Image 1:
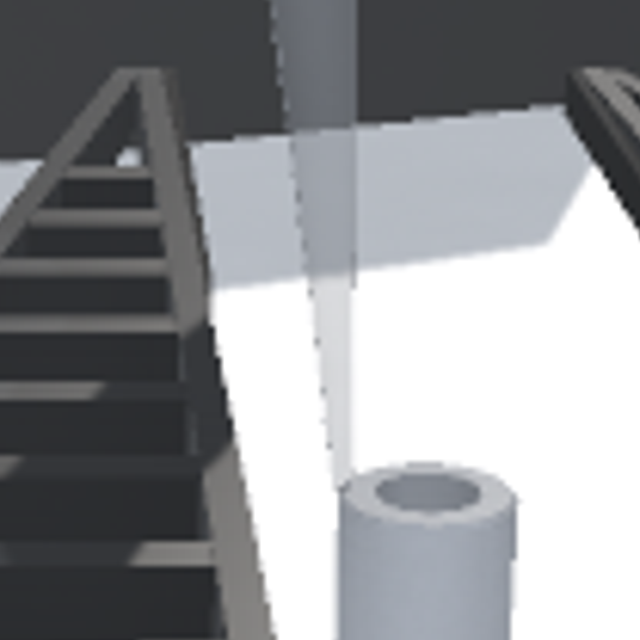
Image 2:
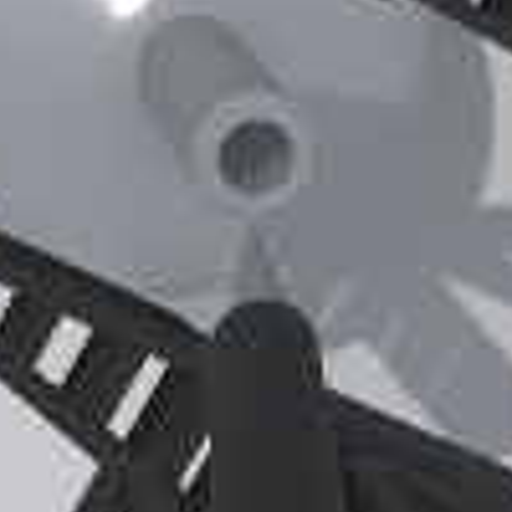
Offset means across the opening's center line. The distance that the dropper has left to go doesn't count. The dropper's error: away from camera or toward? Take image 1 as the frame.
Toward the camera.
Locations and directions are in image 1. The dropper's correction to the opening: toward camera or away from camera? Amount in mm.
Away from camera, 4 mm.
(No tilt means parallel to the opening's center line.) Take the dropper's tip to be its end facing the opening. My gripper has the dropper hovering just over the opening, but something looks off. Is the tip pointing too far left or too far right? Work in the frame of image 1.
Too far right.
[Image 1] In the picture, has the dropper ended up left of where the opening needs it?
Yes
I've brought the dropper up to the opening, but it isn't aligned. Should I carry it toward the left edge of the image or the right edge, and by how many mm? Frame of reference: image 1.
The right edge, 6 mm
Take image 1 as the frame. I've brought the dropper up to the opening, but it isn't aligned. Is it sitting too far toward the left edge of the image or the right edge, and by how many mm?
The left edge, 6 mm
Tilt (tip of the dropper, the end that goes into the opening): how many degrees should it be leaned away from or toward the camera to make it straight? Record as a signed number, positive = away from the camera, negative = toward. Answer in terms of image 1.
8°
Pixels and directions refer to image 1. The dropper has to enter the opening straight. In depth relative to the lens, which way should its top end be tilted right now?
Toward the lens
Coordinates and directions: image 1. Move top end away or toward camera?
toward
